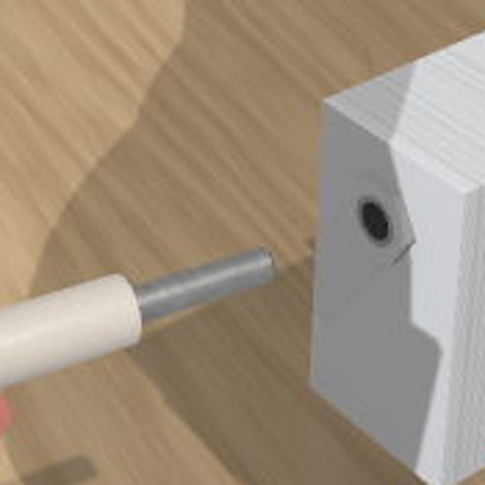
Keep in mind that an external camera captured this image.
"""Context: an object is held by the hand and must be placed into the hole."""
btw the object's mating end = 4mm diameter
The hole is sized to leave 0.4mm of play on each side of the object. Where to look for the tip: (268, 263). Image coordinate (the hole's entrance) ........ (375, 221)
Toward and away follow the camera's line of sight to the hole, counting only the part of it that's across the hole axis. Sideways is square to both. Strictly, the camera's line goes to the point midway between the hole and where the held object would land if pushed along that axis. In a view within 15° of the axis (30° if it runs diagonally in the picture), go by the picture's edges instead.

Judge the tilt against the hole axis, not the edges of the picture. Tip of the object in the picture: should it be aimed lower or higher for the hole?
higher

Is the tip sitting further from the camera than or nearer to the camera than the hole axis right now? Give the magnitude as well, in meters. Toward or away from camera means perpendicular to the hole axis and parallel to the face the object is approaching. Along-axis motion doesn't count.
Further, 0.0010 m

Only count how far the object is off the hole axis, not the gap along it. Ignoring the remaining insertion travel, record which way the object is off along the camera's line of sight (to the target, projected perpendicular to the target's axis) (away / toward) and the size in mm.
Away, 1.0 mm

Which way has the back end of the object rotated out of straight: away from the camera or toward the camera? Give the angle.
Away from the camera, 4.0°
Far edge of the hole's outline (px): (364, 226)
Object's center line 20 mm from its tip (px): (107, 314)
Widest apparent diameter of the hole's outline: 42 px
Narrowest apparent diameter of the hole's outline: 23 px
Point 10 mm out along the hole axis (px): (308, 253)
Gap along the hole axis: 0.0147 m
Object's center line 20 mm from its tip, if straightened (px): (120, 334)
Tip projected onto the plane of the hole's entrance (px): (367, 216)
